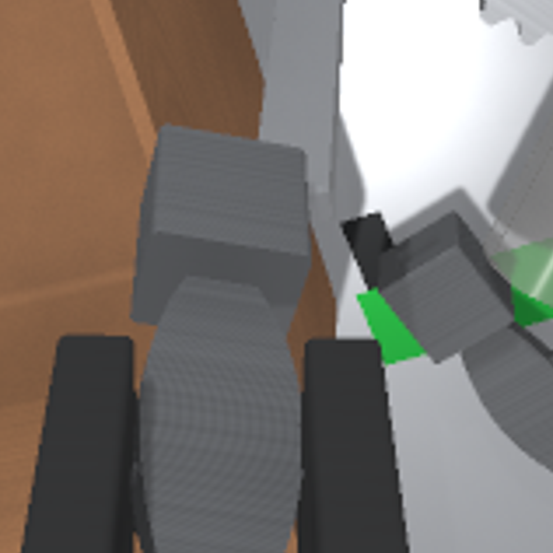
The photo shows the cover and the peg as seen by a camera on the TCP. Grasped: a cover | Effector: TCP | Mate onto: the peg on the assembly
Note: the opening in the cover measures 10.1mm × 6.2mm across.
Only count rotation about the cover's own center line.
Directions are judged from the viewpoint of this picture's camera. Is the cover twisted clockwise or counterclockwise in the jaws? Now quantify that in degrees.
12° clockwise
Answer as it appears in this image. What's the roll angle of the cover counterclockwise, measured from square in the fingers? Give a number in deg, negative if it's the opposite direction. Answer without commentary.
-12
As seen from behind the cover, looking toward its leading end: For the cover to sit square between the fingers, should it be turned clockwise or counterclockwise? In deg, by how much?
12° counterclockwise
